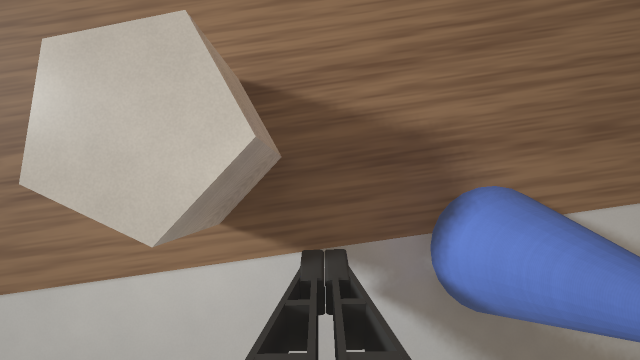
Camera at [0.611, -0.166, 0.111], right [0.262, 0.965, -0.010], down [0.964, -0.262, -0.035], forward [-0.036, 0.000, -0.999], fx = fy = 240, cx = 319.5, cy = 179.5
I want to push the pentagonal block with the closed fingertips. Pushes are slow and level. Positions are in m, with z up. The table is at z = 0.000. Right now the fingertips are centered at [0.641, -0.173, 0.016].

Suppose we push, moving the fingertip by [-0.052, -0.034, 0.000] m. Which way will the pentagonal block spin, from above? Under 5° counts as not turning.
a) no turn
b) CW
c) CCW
a
